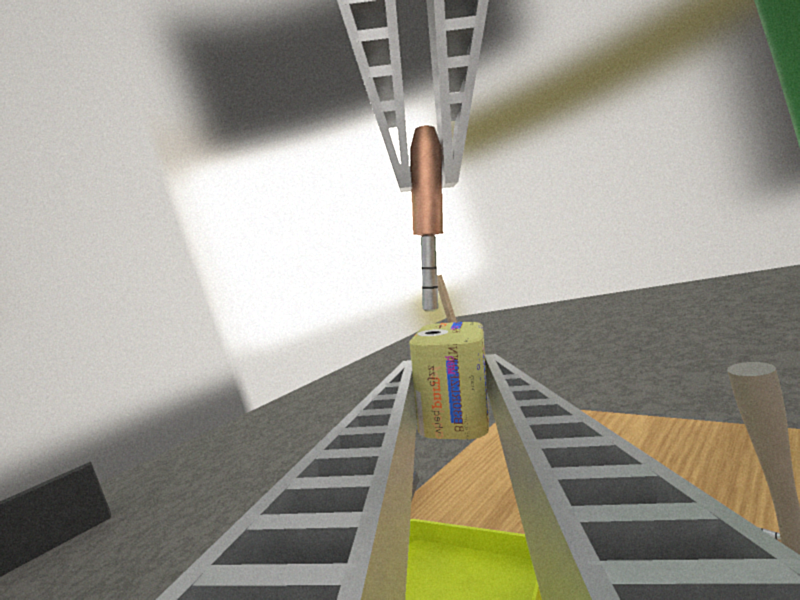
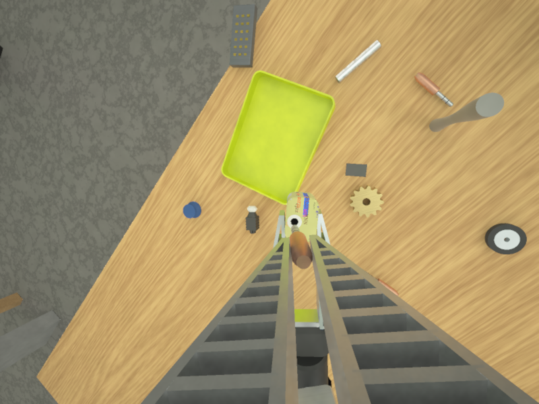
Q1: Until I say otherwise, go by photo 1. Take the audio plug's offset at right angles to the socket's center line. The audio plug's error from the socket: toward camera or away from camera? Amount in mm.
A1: Toward camera, 3.1 mm.
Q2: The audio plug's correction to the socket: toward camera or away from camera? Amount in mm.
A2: Away from camera, 3.1 mm.
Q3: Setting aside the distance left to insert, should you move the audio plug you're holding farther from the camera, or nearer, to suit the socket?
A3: Farther
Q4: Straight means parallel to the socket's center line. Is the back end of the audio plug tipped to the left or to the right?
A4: right
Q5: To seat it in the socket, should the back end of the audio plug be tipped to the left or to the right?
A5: left
